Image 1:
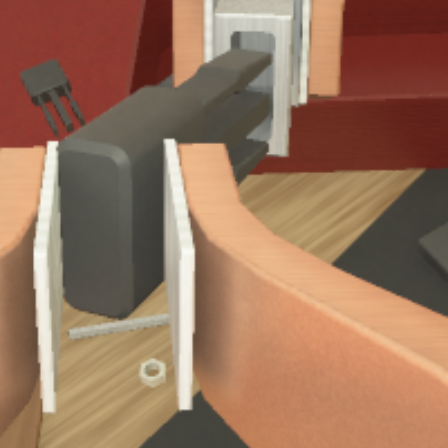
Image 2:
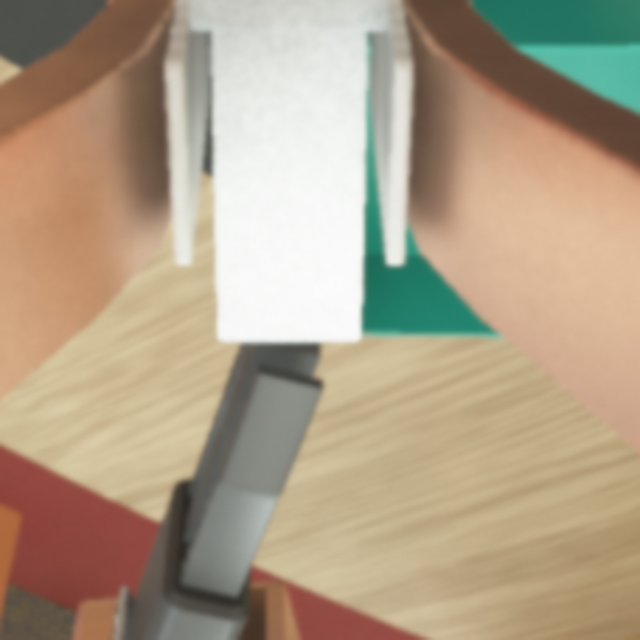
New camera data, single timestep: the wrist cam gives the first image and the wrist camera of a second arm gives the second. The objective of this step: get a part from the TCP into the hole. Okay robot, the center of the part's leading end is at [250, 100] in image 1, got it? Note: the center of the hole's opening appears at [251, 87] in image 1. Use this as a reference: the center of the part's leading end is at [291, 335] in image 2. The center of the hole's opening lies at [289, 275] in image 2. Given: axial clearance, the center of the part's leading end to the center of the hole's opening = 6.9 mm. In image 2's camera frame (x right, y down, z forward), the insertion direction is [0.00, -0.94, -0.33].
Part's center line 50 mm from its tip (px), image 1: [93, 232]
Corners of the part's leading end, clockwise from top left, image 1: [231, 47], [272, 52], [269, 152], [229, 146]
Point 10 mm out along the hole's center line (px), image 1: [248, 107]
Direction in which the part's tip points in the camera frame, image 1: [0.46, -0.36, 0.81]
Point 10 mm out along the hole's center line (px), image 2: [289, 360]
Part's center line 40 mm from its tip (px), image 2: [185, 607]
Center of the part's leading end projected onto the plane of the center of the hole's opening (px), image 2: [291, 275]
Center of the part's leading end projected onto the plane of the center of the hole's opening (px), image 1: [253, 86]
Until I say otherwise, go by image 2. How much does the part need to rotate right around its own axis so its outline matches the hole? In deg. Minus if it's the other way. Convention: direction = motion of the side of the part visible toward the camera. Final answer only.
0.0
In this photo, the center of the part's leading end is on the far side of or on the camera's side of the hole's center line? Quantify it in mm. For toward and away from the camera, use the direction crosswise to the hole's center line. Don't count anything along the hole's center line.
0.0 mm
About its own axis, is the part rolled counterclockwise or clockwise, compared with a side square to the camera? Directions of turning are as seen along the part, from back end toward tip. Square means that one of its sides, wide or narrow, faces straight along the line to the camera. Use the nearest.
Clockwise
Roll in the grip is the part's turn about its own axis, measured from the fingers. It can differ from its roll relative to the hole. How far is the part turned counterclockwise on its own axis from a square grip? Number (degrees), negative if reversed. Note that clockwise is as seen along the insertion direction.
0.0
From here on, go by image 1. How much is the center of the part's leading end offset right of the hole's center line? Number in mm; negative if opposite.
0.2
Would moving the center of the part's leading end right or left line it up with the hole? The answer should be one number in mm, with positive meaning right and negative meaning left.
-0.2
